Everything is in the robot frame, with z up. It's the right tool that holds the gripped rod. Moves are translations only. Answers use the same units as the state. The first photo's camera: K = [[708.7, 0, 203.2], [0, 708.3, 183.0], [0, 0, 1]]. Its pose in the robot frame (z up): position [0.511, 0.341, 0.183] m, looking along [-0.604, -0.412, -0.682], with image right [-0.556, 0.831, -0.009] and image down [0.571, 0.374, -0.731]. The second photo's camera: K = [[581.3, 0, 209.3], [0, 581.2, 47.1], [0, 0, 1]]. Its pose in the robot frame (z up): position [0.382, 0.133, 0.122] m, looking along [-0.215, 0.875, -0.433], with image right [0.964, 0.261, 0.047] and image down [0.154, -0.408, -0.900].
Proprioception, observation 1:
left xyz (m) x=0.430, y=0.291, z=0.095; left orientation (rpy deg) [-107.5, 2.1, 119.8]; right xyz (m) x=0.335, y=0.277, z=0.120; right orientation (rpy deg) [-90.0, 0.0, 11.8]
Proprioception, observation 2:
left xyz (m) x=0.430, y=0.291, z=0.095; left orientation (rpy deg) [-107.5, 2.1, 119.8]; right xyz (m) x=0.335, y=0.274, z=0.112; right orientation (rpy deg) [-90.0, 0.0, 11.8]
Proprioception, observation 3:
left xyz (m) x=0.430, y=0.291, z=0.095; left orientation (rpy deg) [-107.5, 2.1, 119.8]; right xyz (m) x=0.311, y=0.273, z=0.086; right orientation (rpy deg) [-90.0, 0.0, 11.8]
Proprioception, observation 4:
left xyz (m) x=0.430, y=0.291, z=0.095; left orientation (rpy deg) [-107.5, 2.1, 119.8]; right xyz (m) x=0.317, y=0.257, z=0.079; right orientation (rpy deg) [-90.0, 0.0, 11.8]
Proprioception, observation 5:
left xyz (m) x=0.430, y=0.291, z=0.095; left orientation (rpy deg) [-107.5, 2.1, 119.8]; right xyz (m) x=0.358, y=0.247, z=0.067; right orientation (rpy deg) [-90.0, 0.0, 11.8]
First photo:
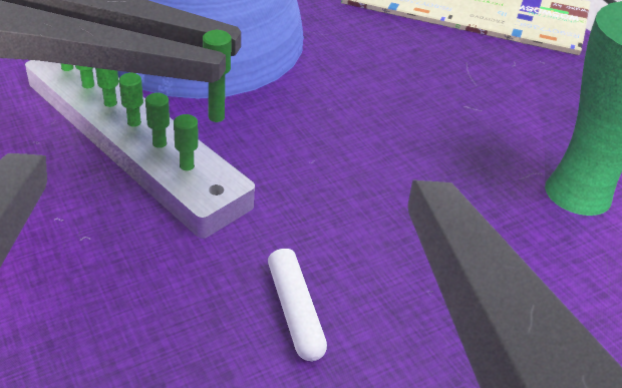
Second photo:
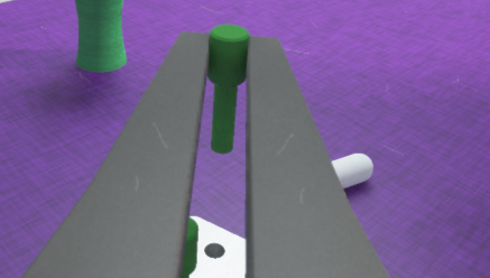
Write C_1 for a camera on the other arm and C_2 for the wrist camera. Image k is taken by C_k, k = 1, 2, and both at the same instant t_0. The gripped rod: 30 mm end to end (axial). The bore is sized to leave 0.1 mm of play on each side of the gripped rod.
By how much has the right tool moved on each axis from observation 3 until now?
x=0.047, y=-0.026, z=-0.019
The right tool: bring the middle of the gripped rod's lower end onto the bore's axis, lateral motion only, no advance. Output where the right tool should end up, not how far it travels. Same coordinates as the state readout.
x=0.358, y=0.247, z=0.067
